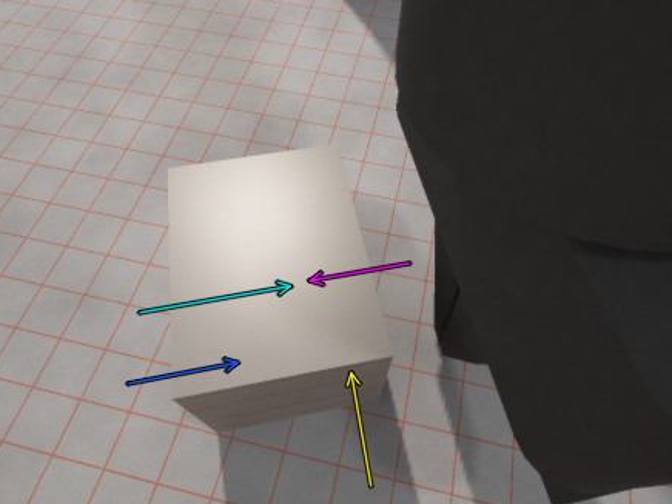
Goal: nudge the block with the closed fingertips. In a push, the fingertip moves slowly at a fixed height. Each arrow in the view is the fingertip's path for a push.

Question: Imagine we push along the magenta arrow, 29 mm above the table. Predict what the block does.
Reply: It slides along with almost no turn.
